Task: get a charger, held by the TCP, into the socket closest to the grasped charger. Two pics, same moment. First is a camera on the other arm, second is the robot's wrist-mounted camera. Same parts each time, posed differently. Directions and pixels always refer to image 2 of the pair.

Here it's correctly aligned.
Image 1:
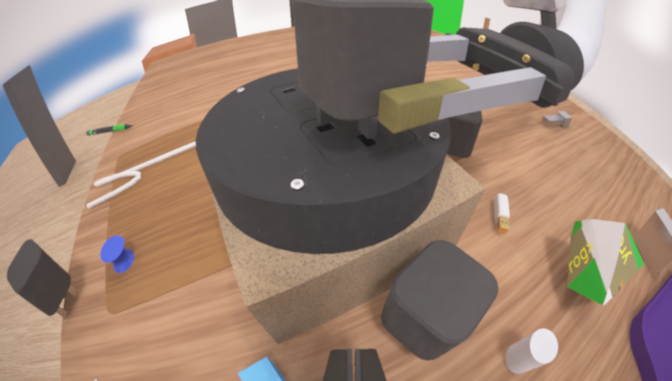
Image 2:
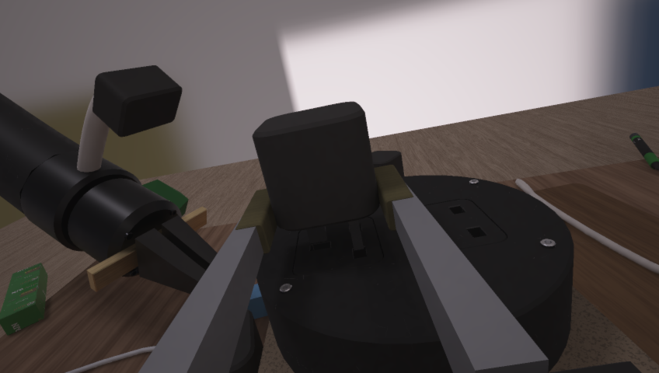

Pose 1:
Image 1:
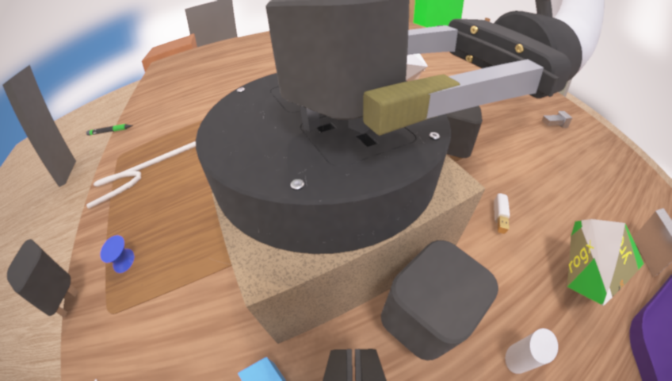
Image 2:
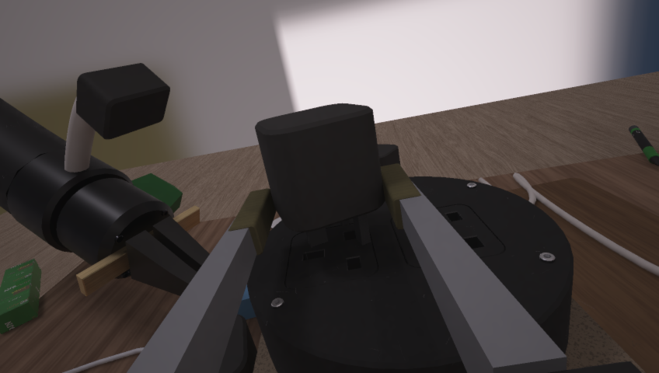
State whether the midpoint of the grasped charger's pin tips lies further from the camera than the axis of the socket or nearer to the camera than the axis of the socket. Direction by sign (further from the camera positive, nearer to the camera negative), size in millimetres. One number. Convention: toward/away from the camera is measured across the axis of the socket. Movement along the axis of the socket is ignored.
4.5
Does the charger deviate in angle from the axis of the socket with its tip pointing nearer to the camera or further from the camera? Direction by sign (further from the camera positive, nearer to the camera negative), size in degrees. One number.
-3
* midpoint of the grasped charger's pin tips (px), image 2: (334, 238)
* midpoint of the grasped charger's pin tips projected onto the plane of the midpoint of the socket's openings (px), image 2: (335, 244)

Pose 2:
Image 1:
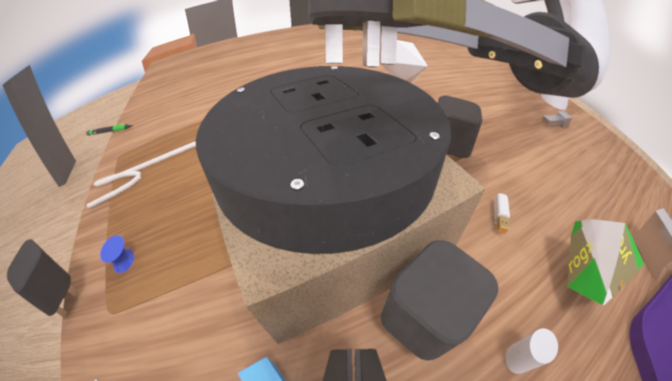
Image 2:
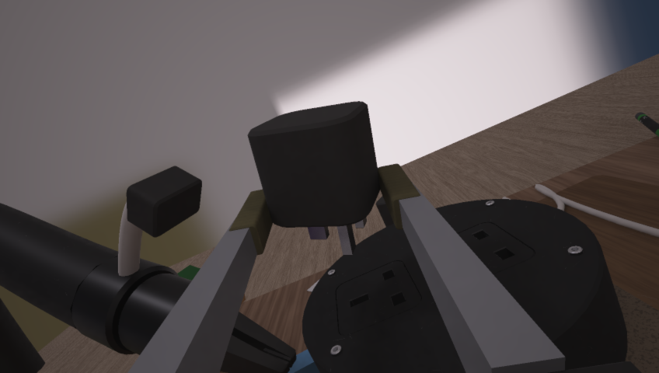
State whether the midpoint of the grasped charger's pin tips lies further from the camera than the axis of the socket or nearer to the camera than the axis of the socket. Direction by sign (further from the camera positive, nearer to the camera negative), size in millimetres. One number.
0.8
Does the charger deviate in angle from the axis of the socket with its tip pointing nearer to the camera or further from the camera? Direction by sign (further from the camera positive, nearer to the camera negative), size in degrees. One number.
9
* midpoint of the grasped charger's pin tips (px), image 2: (335, 237)
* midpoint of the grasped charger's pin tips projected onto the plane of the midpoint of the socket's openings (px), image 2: (364, 297)

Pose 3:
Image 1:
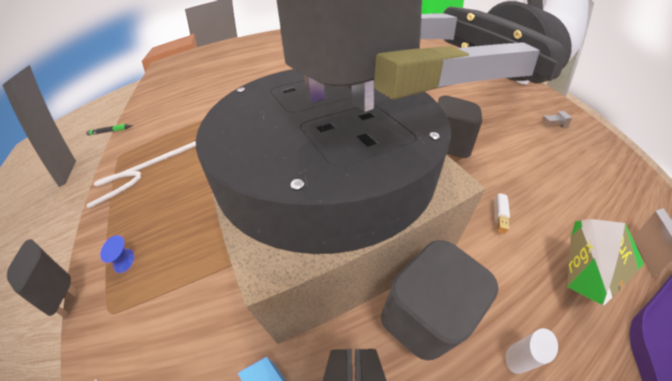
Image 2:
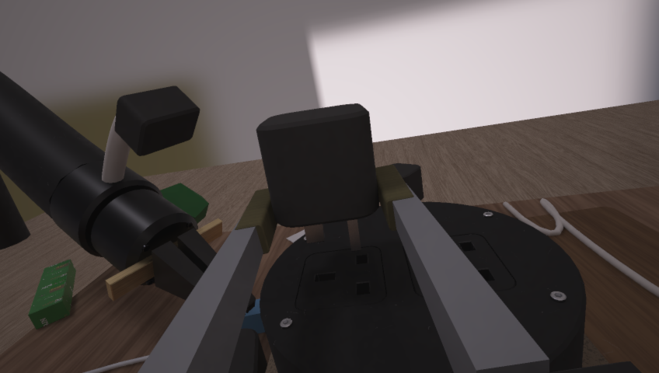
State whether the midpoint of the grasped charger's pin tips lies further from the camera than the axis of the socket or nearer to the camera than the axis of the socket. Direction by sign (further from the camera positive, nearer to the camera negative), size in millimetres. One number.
4.2
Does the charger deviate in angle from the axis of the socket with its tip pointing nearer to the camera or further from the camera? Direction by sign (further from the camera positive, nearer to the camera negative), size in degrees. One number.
-2
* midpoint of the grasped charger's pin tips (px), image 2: (332, 238)
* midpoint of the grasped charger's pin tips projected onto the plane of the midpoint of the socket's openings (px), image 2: (339, 269)

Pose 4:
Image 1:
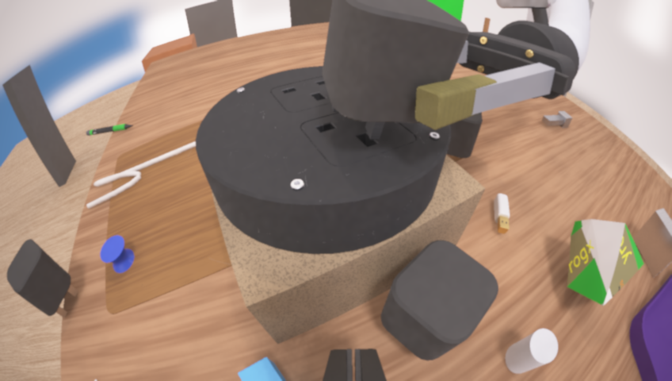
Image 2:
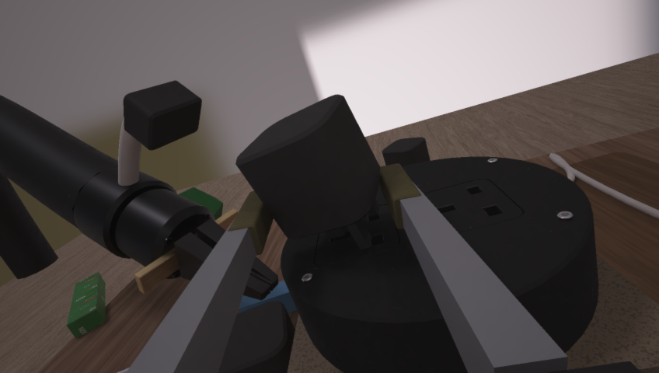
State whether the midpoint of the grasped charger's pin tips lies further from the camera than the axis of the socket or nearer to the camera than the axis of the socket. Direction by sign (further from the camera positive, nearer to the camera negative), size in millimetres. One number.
-4.6
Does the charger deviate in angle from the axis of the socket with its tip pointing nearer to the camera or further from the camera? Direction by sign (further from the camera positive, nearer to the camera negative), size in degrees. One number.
3
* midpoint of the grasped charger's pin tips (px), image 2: (352, 231)
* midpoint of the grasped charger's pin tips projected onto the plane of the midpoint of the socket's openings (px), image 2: (354, 237)

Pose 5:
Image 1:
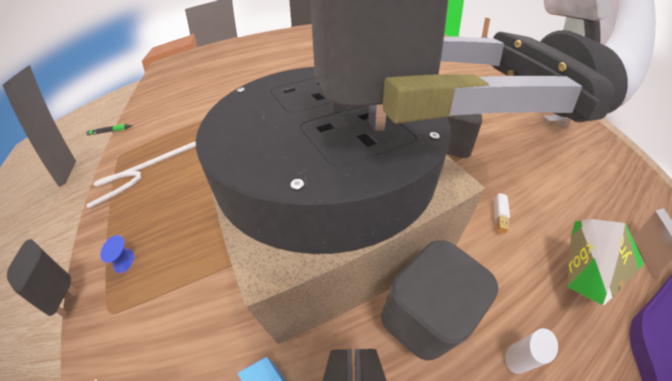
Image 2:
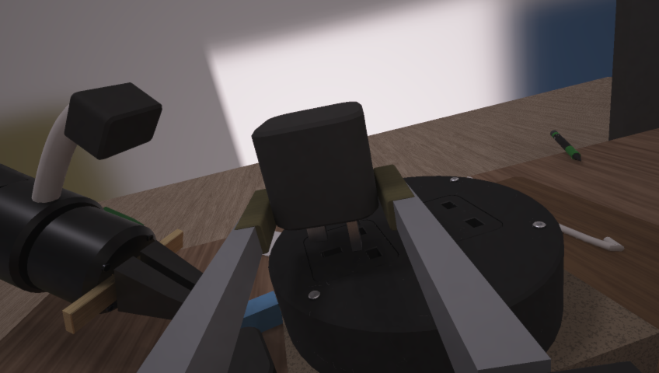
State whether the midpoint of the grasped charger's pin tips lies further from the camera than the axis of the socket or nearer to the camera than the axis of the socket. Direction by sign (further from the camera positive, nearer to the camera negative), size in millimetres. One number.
-3.8
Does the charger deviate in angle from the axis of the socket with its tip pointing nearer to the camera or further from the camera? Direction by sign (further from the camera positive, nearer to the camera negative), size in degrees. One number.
0
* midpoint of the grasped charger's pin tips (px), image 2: (335, 237)
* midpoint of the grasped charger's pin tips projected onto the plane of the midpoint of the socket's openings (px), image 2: (339, 253)
